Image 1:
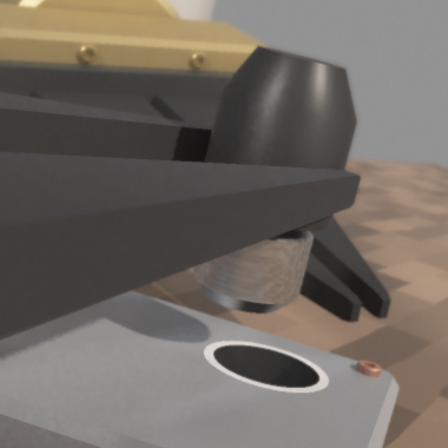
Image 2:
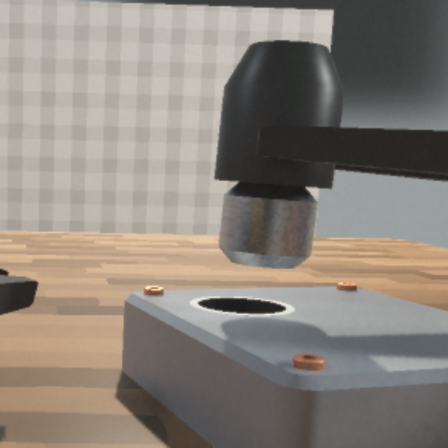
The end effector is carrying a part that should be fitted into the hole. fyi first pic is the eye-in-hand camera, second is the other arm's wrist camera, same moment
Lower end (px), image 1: (242, 299)
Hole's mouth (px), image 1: (266, 365)
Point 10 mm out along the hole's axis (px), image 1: (284, 302)
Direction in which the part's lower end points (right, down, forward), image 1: [-0.25, 0.96, 0.14]
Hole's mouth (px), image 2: (241, 305)
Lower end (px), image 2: (262, 264)
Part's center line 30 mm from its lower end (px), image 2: (283, 89)
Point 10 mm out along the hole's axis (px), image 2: (244, 252)
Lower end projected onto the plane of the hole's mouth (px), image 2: (259, 312)
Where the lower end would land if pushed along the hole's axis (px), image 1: (227, 353)
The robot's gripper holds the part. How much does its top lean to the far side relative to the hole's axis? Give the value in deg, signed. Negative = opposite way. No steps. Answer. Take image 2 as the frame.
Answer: 1
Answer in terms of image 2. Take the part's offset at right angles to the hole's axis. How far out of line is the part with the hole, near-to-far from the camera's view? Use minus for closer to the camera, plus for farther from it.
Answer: -5.3 mm
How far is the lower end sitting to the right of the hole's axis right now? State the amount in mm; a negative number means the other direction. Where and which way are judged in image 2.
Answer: 3.2
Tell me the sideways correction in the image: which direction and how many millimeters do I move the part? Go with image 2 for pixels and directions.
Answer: Left, 3.2 mm
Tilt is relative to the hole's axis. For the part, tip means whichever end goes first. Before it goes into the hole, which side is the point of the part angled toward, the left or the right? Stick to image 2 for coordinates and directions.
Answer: It's angled toward the left.
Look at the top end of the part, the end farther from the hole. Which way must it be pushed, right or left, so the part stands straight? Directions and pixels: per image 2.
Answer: Left
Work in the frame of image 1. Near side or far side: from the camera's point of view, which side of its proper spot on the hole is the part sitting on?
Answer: Far side
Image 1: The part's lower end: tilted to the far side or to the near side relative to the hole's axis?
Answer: Far side
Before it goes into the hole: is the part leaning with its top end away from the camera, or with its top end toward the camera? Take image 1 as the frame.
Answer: toward
